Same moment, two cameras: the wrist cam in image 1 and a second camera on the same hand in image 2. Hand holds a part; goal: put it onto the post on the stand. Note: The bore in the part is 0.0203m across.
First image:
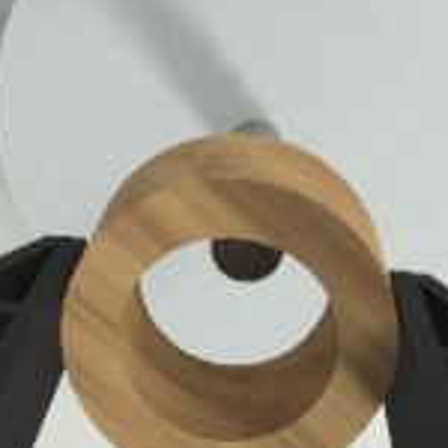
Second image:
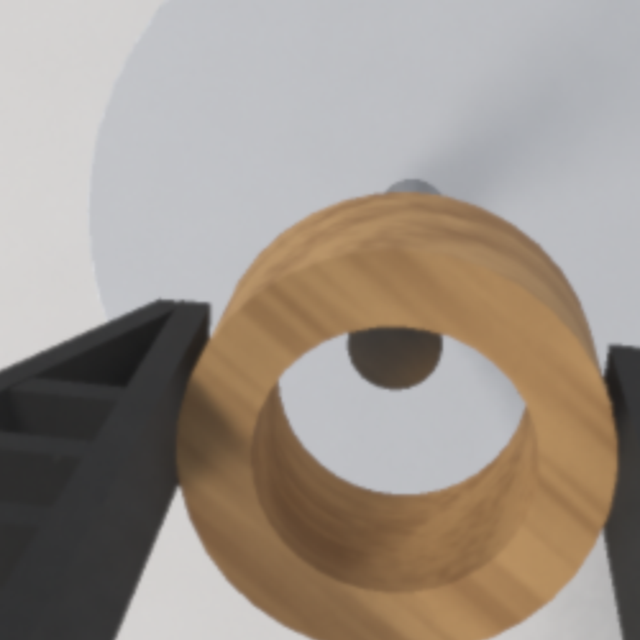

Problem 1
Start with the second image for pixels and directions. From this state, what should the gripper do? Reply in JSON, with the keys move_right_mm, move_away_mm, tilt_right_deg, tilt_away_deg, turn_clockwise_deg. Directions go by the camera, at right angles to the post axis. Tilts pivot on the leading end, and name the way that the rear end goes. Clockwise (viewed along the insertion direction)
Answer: {"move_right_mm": -1.0, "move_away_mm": 0.3, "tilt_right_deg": 0, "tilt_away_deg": 0, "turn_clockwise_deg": 0}
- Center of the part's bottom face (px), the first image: (234, 277)
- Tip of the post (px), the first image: (247, 247)
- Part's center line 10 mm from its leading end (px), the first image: (231, 312)
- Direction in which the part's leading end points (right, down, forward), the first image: [0.08, -0.40, 0.91]
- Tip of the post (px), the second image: (394, 345)
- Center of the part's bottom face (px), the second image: (403, 379)
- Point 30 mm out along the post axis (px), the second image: (377, 482)
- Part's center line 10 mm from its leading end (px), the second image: (398, 424)
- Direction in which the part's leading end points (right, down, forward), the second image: [0.08, -0.38, 0.92]
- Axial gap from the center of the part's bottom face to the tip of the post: 0.95 cm
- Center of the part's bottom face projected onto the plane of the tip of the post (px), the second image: (406, 343)
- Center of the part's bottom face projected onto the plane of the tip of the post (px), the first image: (237, 249)
